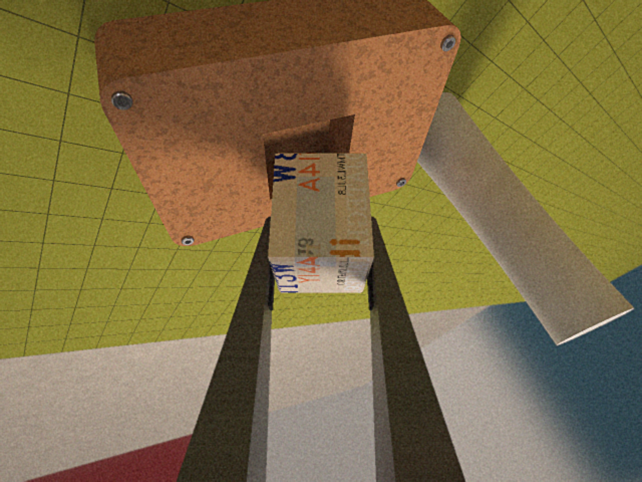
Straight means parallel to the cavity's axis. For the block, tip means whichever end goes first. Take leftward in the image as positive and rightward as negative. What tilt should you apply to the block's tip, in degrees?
22°

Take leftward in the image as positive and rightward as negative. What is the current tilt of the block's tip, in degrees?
-22°

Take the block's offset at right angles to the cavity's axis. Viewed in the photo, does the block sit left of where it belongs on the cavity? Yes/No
No

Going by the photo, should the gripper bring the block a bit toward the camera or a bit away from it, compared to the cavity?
A bit away from the camera, 1.2 mm.

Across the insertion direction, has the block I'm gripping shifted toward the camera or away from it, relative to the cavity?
It has shifted toward the camera.

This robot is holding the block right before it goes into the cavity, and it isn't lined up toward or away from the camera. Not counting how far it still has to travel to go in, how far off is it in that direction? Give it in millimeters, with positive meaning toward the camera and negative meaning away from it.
+1.2 mm

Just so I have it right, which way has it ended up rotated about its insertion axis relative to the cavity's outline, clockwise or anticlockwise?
Anticlockwise

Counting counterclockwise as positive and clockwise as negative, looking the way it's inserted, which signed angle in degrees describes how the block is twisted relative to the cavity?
4°
